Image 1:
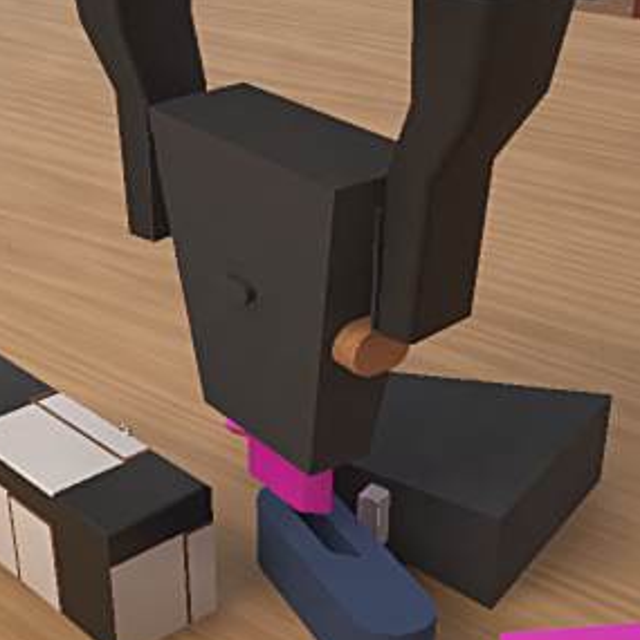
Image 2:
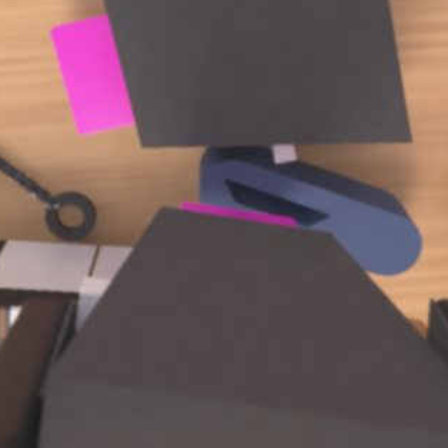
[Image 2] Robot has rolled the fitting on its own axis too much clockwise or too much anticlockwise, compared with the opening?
anticlockwise
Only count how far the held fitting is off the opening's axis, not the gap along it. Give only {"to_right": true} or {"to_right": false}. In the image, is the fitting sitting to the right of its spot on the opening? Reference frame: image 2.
{"to_right": false}
